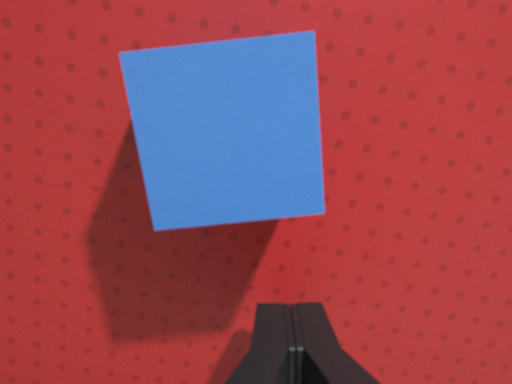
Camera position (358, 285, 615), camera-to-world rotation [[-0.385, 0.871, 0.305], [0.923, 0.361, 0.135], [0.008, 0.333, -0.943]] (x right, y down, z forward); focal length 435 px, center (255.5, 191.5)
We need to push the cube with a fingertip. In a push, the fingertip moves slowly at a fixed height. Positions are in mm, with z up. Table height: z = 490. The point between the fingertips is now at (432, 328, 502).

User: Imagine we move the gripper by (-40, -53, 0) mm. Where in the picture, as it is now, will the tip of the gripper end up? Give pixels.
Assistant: (169, 150)

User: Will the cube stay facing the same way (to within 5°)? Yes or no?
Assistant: No
